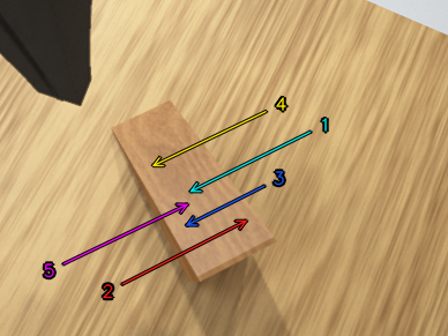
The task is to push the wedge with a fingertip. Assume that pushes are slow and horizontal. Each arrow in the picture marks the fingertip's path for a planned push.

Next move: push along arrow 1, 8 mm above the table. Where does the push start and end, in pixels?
From (310, 131) to (191, 191)

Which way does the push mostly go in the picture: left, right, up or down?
left

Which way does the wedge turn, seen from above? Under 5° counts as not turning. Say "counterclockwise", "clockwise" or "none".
counterclockwise
